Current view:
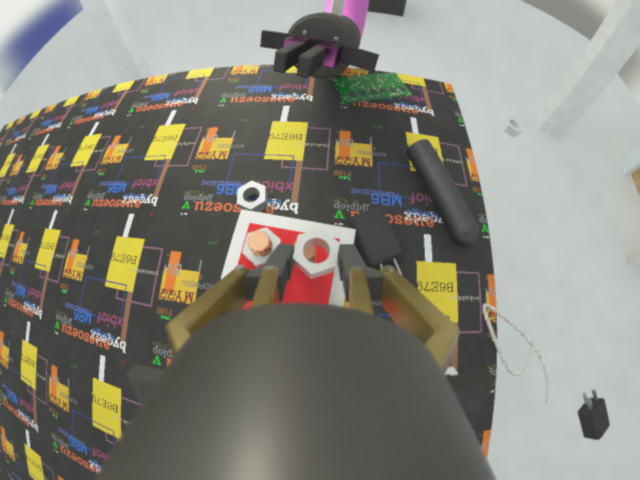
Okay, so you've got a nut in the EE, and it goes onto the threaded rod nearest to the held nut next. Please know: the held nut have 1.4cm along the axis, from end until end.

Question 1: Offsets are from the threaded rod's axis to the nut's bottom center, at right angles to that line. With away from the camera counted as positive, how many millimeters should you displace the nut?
7.6 mm
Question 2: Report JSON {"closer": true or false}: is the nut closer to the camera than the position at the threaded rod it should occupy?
{"closer": true}
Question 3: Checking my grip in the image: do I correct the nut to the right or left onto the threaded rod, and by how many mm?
Left, 7.3 mm
